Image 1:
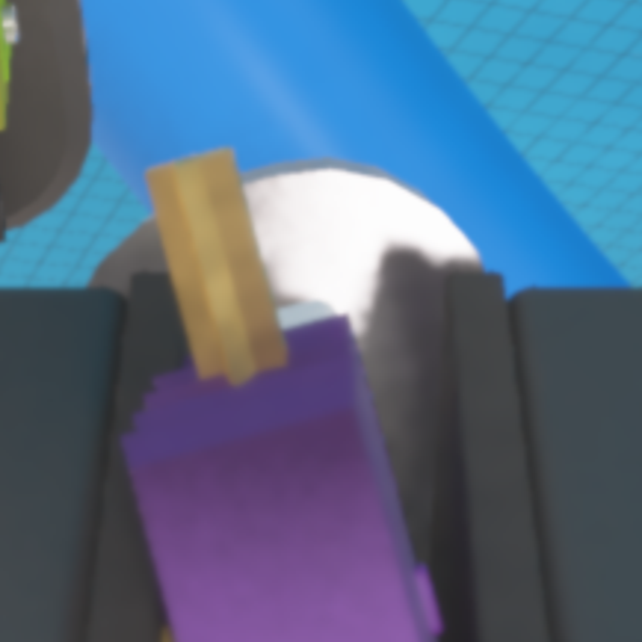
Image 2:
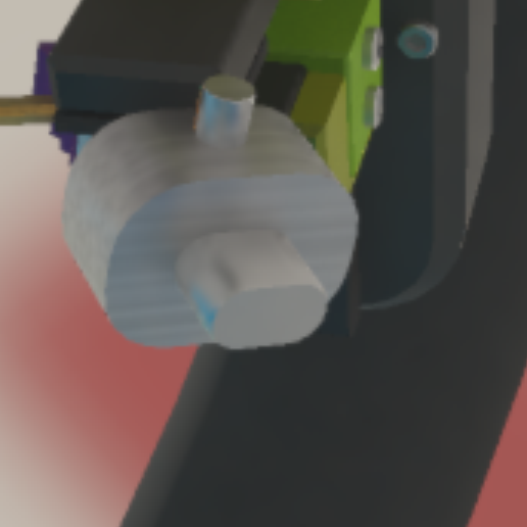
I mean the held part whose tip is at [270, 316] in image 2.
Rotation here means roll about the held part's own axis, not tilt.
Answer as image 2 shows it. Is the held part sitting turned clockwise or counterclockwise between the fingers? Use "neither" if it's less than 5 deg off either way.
Clockwise
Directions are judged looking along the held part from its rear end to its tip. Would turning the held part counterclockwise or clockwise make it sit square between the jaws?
Clockwise
